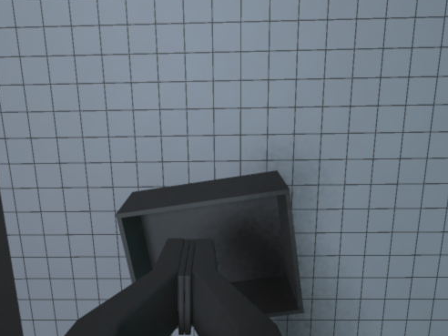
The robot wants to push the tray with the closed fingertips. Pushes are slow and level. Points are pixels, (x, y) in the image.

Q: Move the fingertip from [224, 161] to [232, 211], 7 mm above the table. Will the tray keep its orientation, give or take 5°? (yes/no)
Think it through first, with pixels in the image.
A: In the image, it goes mostly down.
The center of mass is at [212, 244]. Projected to the push's height, it's at [212, 237].
The push's line passes right of the center of mass.
Pushing down, right of the center of mass, turns it clockwise.
Answer: no
